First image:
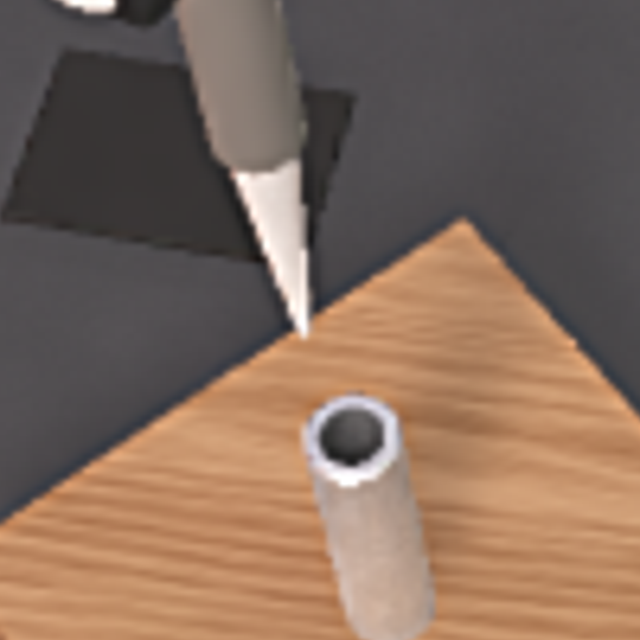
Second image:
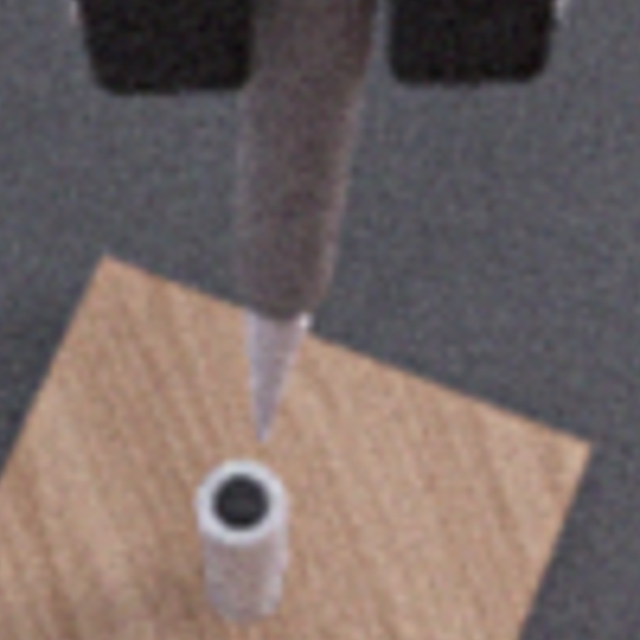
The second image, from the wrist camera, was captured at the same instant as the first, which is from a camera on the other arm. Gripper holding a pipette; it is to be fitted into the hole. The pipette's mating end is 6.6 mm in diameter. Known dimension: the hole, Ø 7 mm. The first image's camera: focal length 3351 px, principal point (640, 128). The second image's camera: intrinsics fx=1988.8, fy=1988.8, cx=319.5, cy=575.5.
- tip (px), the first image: (304, 328)
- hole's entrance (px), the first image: (351, 436)
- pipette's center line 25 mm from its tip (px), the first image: (275, 205)
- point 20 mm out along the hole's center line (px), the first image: (329, 340)
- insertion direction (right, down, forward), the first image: [0.04, 0.55, 0.83]
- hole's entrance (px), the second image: (240, 502)
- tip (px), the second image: (261, 436)
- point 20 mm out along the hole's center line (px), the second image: (238, 450)
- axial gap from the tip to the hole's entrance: 25.7 mm
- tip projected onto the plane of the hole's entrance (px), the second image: (262, 506)
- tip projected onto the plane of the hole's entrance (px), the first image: (335, 453)
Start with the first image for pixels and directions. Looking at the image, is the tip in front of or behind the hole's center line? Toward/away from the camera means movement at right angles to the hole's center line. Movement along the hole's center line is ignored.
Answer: in front
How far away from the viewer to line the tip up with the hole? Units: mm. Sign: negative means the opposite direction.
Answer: 1.5
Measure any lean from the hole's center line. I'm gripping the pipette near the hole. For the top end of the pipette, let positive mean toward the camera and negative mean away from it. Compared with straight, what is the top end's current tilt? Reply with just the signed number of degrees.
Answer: 4
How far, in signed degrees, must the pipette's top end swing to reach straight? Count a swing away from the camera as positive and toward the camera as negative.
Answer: +4°
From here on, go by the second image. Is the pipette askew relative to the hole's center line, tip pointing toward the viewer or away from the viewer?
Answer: toward
